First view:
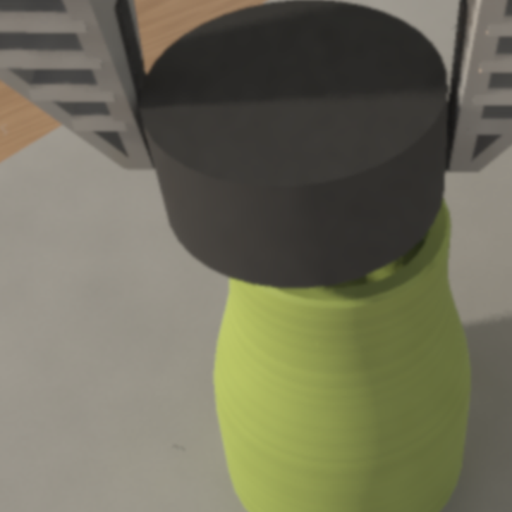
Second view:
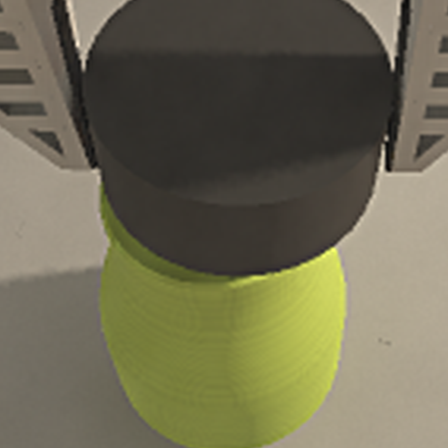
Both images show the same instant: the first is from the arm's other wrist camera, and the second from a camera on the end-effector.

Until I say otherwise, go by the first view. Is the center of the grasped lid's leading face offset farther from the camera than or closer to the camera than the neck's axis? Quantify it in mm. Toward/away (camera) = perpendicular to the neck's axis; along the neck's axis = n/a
0.4 mm closer

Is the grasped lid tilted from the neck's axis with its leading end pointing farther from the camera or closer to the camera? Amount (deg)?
1° farther

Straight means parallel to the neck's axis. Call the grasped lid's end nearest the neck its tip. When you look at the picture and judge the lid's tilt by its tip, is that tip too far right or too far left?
The tip is too far right.
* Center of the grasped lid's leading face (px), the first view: (305, 184)
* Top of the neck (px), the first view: (336, 217)
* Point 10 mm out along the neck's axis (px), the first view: (335, 170)
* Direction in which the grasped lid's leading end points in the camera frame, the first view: [0.04, 0.72, 0.70]
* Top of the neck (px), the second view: (212, 187)
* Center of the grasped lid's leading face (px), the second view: (239, 157)
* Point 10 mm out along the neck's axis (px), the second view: (208, 152)
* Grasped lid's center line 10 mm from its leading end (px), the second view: (239, 118)
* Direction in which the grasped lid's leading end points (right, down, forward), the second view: [-0.05, 0.54, 0.84]
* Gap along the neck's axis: 7.9 mm
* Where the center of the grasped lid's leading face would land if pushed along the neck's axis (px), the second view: (241, 184)
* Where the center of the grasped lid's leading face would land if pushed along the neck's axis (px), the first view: (307, 221)
